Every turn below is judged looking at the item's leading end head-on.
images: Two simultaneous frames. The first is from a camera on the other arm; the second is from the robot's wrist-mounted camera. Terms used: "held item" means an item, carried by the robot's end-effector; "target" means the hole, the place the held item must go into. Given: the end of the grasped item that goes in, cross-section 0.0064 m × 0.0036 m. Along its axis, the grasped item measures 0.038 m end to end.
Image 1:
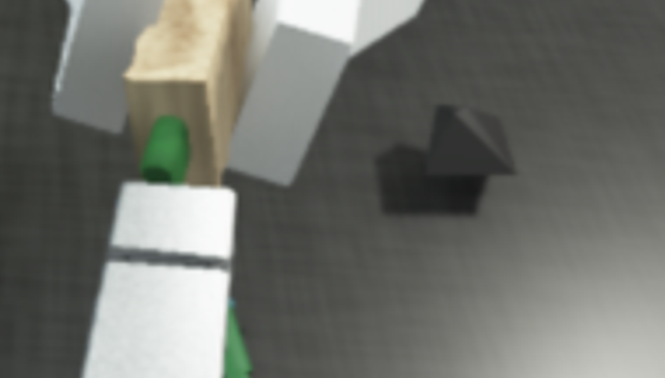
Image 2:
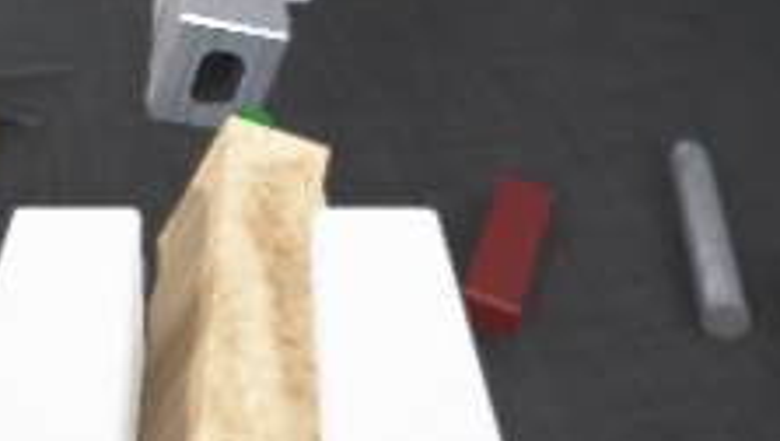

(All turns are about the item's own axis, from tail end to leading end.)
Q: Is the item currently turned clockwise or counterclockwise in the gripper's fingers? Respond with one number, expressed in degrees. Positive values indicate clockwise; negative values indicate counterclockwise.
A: -21.8
